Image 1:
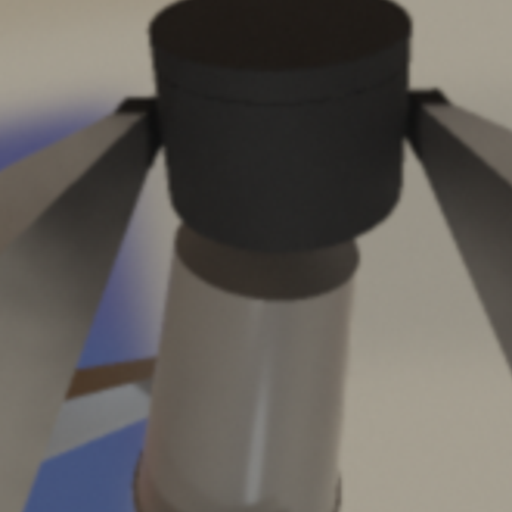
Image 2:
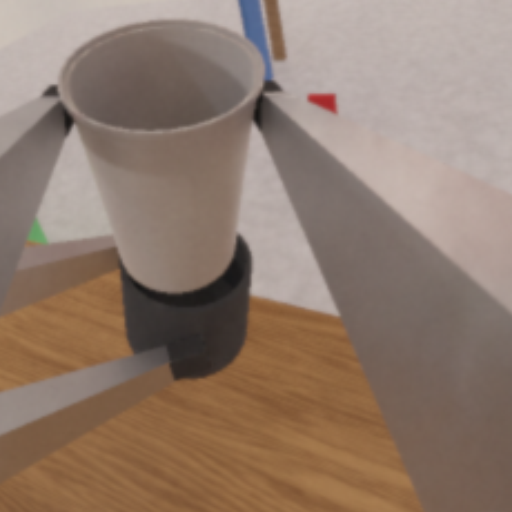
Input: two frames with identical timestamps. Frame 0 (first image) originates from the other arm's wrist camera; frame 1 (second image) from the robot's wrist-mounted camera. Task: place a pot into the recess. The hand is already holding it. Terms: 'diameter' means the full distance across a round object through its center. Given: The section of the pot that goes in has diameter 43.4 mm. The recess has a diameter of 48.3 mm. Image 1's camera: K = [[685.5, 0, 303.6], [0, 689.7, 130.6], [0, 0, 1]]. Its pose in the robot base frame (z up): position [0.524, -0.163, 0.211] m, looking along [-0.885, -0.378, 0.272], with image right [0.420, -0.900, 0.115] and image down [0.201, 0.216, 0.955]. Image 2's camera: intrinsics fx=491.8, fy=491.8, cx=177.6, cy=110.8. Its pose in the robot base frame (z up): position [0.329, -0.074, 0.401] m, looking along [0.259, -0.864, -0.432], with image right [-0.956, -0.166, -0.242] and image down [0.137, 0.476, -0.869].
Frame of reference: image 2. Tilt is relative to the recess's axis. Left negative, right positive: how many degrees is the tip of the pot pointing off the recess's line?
3°
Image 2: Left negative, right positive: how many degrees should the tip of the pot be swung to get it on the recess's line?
-3°
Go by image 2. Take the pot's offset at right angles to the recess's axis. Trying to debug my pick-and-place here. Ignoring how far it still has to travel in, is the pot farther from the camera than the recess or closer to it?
Closer
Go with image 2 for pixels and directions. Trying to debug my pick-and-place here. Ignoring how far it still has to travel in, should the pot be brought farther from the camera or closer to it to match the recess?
Farther
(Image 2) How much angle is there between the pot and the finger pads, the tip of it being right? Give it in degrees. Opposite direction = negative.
3
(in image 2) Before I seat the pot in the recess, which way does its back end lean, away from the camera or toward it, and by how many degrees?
Toward the camera, by 9 degrees.
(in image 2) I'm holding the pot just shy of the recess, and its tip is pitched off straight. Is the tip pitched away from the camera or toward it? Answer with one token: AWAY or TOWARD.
AWAY
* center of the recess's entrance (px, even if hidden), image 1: [285, 180]
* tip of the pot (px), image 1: [268, 243]
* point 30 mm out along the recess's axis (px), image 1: [289, 282]
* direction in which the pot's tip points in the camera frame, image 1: [0.13, -0.91, -0.39]
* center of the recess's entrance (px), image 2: [185, 257]
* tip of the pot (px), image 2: [177, 240]
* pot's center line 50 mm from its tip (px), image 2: [167, 140]
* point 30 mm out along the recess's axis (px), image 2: [185, 197]
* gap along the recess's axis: 14.2 mm
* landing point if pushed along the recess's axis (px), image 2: [177, 267]
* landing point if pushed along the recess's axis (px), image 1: [265, 191]
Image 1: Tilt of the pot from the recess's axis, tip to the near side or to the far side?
far side
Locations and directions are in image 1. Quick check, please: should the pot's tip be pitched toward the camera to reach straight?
Yes
